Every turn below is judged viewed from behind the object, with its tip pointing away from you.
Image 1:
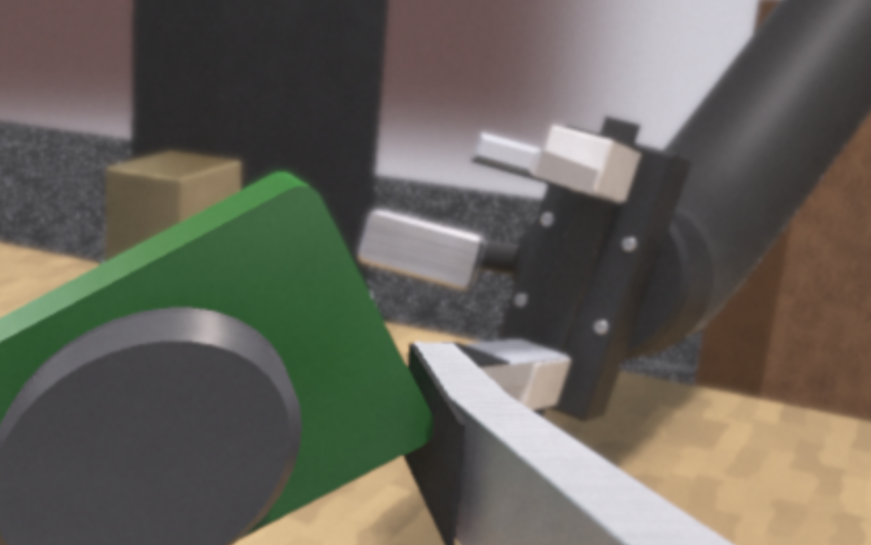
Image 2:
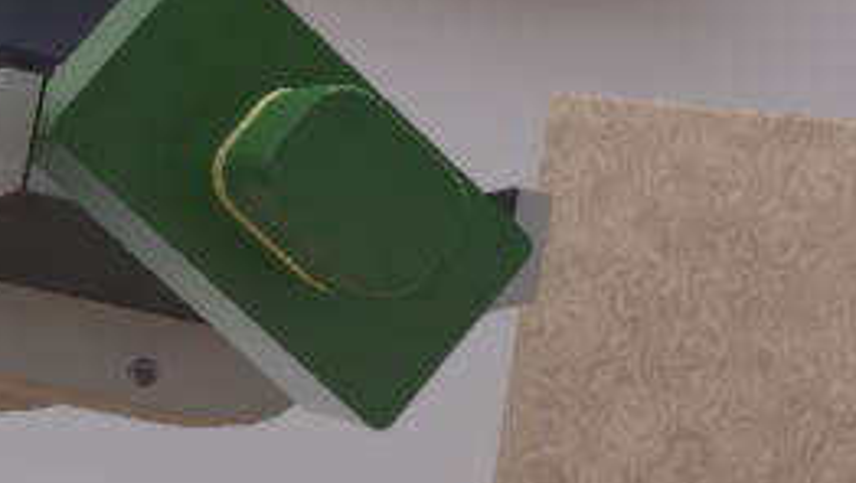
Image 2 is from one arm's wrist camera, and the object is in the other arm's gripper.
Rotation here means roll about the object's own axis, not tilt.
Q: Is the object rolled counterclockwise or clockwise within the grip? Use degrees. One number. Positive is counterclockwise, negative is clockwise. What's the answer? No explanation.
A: 29
